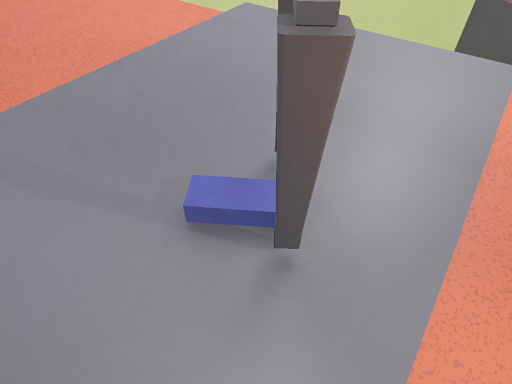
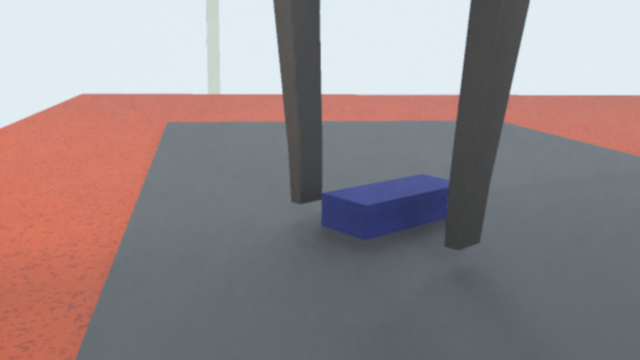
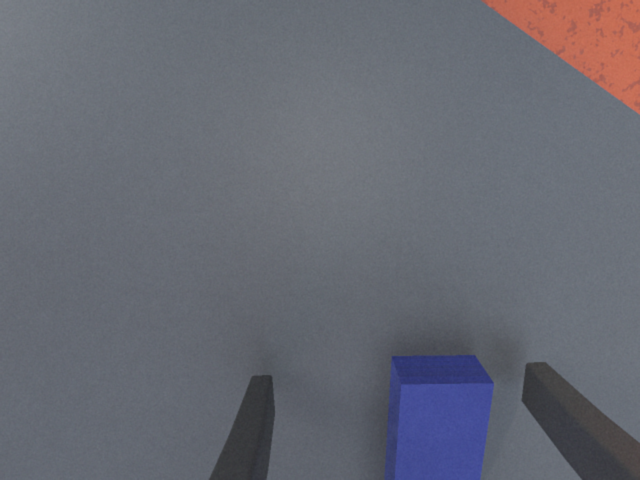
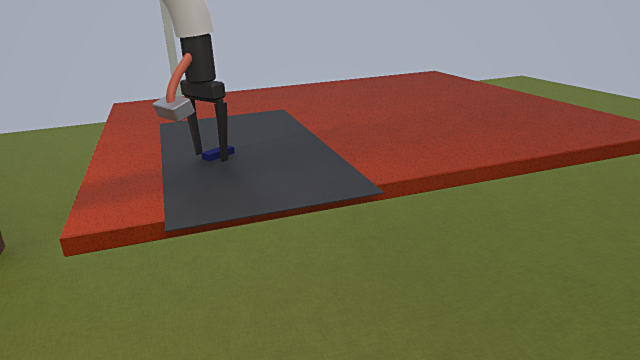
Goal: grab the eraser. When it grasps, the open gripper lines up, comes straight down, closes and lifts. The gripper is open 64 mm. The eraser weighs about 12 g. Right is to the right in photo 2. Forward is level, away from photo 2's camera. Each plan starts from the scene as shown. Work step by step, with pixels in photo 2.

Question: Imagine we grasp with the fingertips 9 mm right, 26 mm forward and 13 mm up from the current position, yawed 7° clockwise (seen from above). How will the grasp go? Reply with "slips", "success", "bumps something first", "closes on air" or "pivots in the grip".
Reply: Open fingertips: [341, 155] and [460, 184]
Their height above the table: 19 mm
Way in: clear.
Between the pads: nothing. They close 7 mm short of it.
Answer: closes on air

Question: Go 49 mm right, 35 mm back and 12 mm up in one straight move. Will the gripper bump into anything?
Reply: Path of the gripper's tip: [375, 220] to [560, 217]
Height above the table: 6 mm to 18 mm
After 12 mm, a finger hits the eraser at [326, 192].
Answer: Yes

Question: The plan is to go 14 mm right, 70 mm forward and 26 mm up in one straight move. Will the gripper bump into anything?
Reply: Path of the gripper's tip: [375, 220] to [394, 121]
Height above the table: 6 mm to 32 mm
Nothing is in the way.
Answer: No.

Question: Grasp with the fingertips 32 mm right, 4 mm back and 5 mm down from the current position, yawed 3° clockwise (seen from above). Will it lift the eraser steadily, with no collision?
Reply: Open fingertips: [399, 217] and [560, 264]
Their height above the table: 1 mm
Way in: a finger hits the eraser at [388, 191].
Answer: No

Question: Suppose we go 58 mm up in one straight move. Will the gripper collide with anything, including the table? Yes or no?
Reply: Path of the gripper's tip: [375, 220] to [382, 46]
Height above the table: 6 mm to 63 mm
Nothing is in the way.
Answer: No

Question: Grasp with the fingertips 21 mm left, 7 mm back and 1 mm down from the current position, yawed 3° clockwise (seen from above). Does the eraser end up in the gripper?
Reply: Open fingertips: [256, 206] and [383, 251]
Their height above the table: 5 mm
Way in: clear.
Between the pads: nothing. They close 9 mm to the side of it.
Answer: No.

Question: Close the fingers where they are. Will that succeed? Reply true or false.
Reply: Open fingertips: [311, 202] and [454, 242]
Their height above the table: 6 mm
Way in: clear.
The fingers overlap it by 6 mm from their tips.
Width at the pads: 22 mm
Once gripped, the pads press on it head-on.
Weight: about 12 g
Center of mass: [396, 203], 23 mm horizontally from the middle of where it's gripped
The pads can hold that.
Answer: true

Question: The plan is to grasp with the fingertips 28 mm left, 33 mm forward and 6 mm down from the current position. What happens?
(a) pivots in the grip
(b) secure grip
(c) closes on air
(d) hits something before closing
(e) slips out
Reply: Open fingertips: [248, 195] and [357, 227]
Their height above the table: 0 mm
Way in: a finger hits the eraser at [370, 195].
Answer: d
